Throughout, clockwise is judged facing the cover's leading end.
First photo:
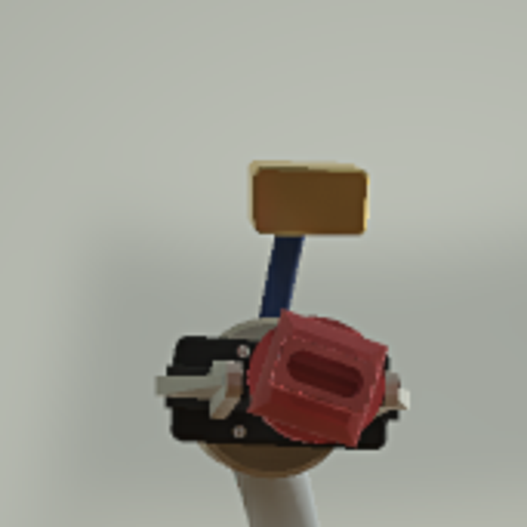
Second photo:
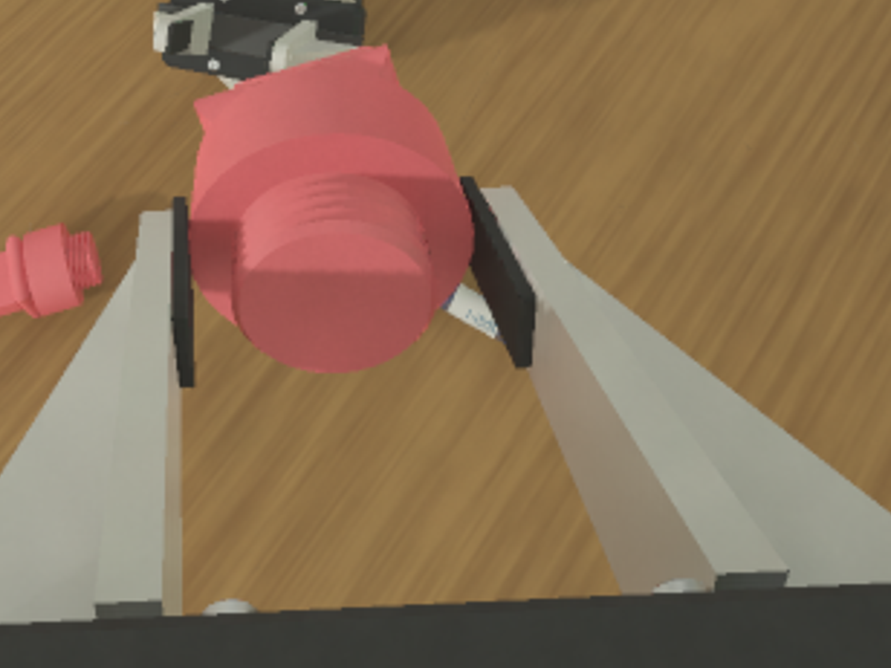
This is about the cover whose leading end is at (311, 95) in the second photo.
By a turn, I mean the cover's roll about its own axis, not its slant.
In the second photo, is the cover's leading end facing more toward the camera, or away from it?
Away

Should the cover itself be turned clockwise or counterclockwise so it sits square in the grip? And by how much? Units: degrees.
15.8° counterclockwise

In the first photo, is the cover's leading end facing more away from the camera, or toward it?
Toward
